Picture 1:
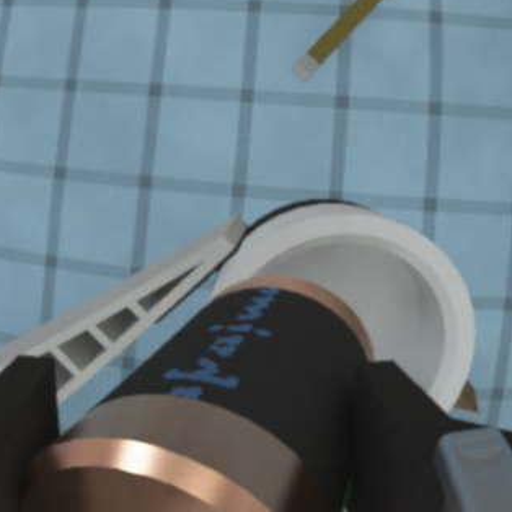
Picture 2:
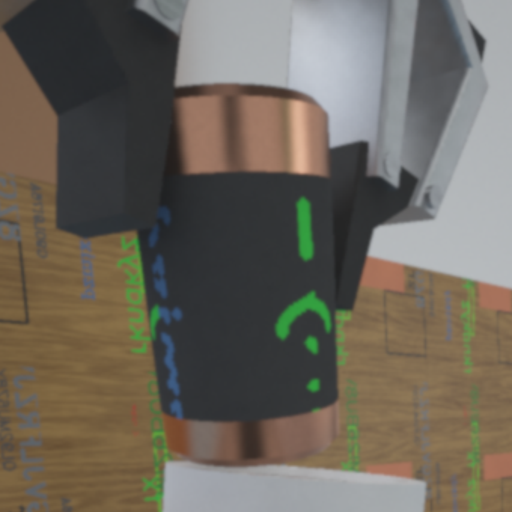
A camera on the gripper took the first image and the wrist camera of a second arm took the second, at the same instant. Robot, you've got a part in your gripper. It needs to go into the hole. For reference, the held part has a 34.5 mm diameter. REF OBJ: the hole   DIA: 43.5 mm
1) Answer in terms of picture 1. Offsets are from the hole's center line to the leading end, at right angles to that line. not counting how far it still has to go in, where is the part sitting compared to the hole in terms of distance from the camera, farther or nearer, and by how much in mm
nearer, 4.5 mm
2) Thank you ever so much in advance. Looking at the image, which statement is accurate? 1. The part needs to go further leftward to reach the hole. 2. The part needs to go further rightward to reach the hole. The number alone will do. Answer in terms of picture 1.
2
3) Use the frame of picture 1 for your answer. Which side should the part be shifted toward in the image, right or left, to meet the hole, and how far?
Right, 11.1 mm
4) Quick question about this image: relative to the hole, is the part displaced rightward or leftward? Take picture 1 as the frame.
It's displaced leftward.
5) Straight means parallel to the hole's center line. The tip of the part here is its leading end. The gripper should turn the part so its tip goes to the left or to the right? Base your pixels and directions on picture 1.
So the tip goes to the left.
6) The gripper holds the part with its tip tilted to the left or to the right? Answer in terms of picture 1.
The tip is tilted to the right.
